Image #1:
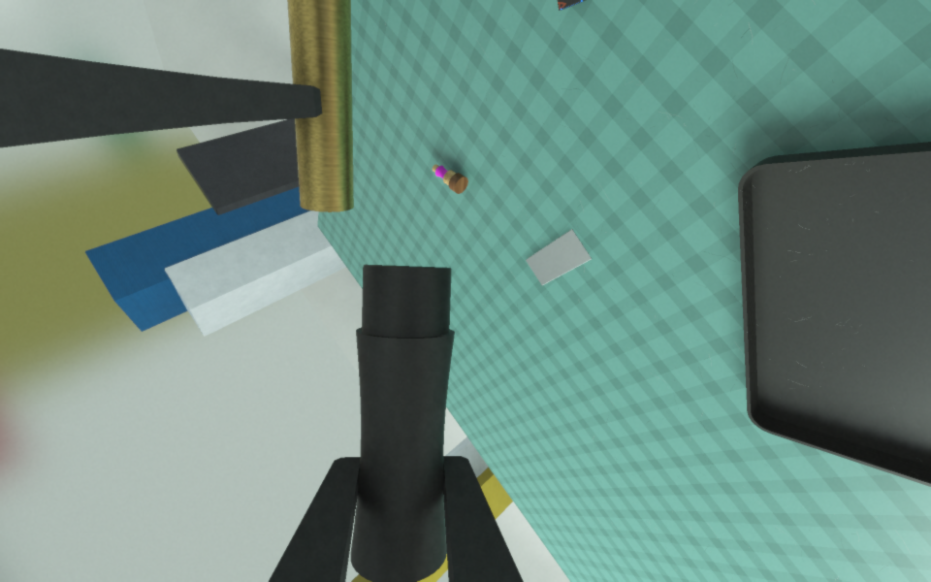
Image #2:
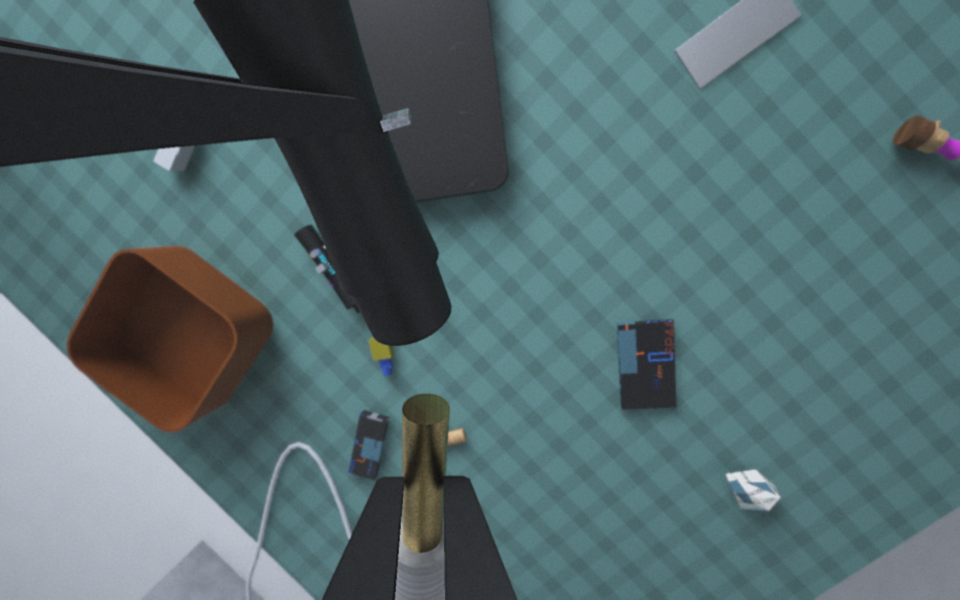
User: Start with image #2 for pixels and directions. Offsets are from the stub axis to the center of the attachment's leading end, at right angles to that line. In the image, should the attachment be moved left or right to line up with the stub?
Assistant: Right
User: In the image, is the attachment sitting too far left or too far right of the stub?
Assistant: Left
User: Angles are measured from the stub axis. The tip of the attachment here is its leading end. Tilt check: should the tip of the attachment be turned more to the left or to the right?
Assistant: left
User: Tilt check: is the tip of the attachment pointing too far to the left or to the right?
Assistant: right
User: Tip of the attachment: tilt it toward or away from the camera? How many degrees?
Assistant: Toward, 8°
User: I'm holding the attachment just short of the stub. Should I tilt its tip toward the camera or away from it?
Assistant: Toward the camera.
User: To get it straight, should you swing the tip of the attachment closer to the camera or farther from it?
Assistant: closer
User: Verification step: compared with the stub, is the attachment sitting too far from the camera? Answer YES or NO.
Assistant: YES
